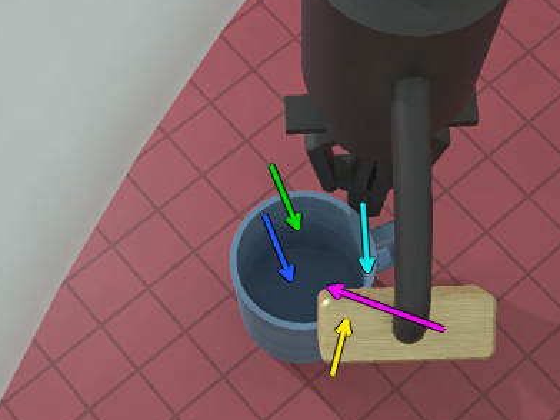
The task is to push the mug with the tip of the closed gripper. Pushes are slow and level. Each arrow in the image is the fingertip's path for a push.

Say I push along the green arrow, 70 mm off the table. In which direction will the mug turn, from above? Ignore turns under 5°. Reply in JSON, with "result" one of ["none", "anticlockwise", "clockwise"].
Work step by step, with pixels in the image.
The push goes from [271, 166] to [297, 227].
In the image, it goes mostly down.
The center of mass is at [311, 282]. Projected to the push's height, it's at [312, 263].
The push's line passes through the center of mass.
Pushing down, through the center of mass, slides it with almost no turn.
Answer: {"result": "none"}
